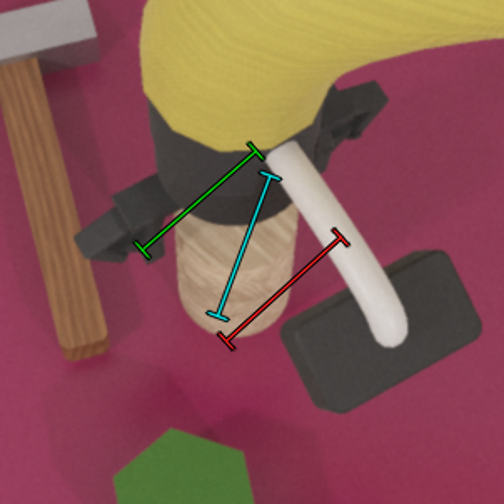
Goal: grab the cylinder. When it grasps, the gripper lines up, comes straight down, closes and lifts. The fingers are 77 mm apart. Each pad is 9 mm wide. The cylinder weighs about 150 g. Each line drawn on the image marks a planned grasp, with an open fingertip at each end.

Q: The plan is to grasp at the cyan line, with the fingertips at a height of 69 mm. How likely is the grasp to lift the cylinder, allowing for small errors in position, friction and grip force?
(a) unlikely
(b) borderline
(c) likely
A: c
